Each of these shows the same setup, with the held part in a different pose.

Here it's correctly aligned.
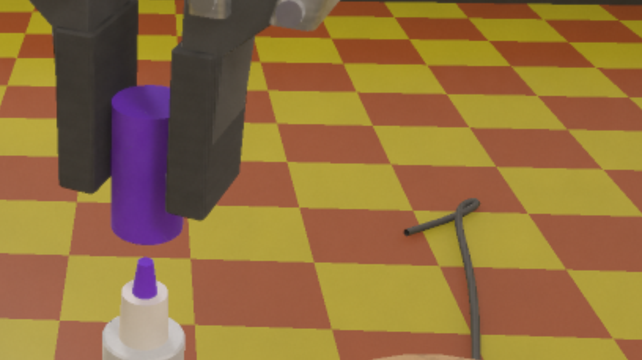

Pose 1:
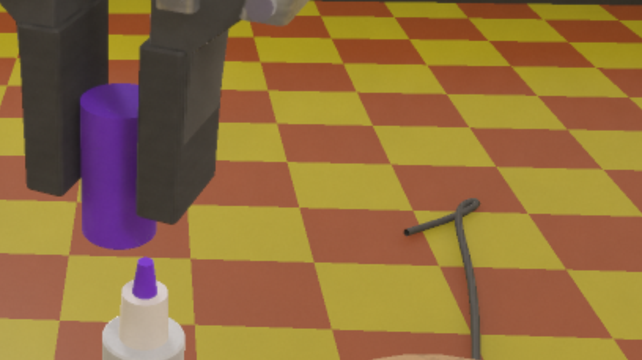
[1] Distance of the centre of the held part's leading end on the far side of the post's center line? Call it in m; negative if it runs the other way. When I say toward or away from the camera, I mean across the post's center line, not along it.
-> -0.0079
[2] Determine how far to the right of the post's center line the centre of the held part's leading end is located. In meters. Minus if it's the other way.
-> -0.0058
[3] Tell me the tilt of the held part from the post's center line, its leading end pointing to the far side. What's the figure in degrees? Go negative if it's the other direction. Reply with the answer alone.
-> 0
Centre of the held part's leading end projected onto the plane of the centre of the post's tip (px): [118, 282]

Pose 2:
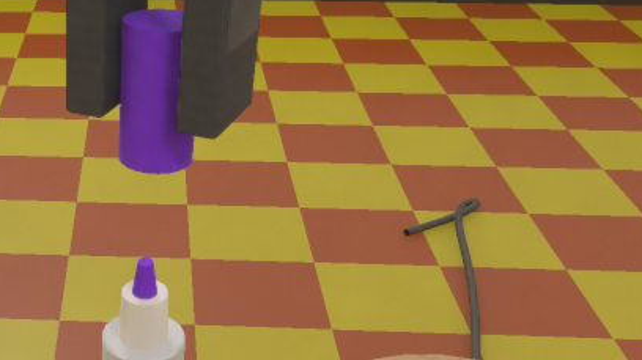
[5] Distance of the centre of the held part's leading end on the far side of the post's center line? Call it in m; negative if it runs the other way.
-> 0.0028
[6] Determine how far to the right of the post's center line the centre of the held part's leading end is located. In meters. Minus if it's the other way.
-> 0.0014
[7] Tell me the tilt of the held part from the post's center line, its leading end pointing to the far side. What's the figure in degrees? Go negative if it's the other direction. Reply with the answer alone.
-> -5
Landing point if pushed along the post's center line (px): [152, 254]

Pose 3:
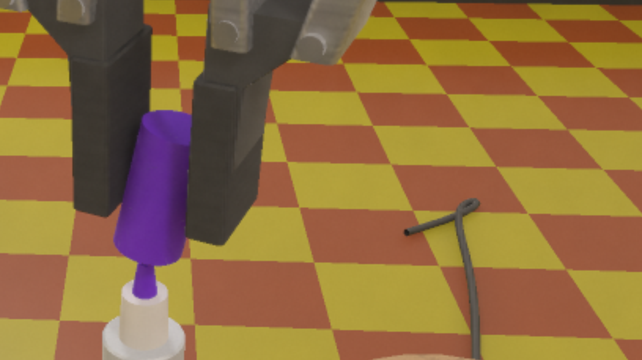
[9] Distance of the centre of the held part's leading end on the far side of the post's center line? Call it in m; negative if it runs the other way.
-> 0.0006
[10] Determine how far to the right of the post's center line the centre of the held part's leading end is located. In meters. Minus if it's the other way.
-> 0.0003
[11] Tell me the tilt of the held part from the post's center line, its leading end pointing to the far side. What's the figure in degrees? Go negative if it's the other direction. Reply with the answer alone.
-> -2
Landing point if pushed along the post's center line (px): [147, 260]

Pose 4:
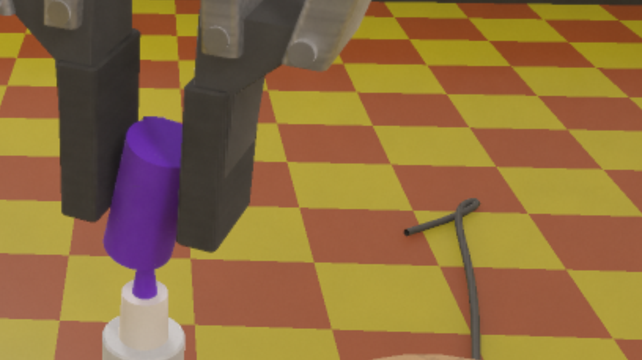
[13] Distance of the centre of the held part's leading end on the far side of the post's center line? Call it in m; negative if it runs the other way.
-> 0.0011
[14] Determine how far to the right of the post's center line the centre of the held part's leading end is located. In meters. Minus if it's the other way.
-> -0.0019
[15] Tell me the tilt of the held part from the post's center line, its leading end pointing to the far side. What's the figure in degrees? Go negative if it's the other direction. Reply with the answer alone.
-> 10
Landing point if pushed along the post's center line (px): [137, 258]
